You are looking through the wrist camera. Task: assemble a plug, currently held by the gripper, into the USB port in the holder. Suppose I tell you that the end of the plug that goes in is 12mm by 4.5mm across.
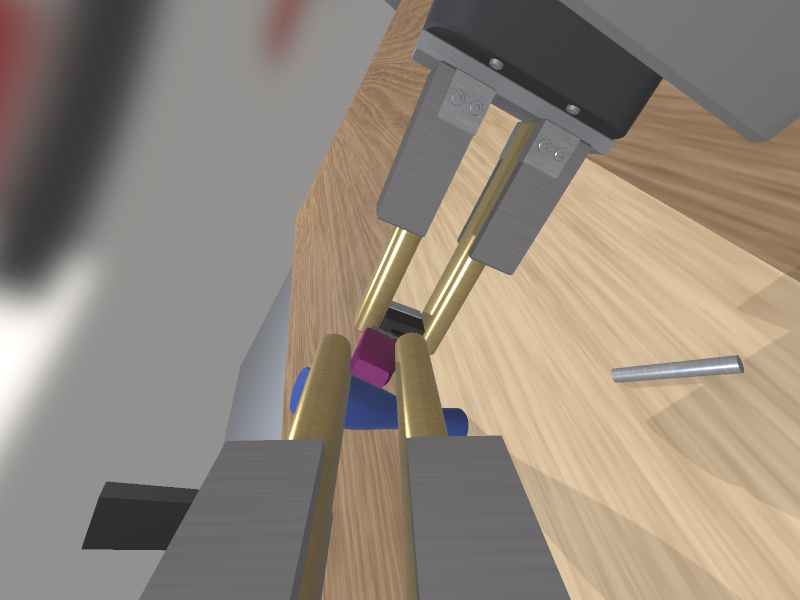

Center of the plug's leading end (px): (381, 333)

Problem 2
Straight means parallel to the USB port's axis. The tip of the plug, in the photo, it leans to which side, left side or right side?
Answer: right
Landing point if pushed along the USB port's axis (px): (381, 330)
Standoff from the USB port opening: 3 mm
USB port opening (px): (400, 336)
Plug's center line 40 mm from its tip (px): (372, 366)

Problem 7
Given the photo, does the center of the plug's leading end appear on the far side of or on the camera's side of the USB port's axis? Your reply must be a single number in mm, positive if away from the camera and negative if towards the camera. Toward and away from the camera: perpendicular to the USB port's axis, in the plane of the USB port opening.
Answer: -4

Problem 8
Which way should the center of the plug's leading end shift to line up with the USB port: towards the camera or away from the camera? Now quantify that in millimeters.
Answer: Away, 4 mm

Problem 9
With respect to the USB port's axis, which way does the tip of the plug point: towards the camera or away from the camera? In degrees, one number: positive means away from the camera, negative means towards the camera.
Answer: 14

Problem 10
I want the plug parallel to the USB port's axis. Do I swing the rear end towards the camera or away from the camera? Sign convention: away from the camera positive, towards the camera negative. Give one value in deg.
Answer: 14

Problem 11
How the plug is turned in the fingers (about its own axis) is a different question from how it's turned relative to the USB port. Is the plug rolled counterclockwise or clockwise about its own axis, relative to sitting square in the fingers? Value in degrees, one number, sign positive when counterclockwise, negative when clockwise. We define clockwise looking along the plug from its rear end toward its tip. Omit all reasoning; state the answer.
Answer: -27
